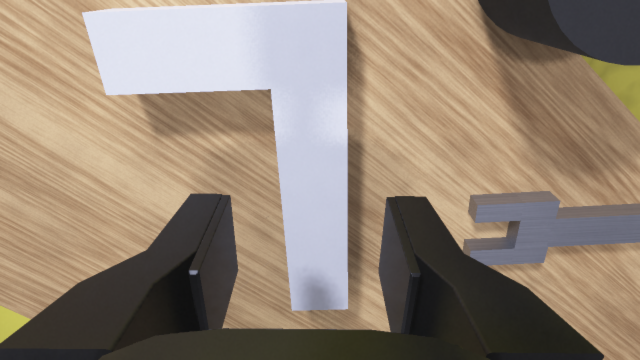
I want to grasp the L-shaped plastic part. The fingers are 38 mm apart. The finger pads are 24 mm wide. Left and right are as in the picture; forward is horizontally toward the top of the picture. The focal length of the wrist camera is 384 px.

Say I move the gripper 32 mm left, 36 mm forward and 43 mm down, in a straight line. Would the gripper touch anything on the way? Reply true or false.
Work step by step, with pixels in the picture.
Path of the gripper's tip: [308, 234] to [210, 59]
Height above the table: 75 mm to 31 mm
Nothing is in the way.
Answer: false
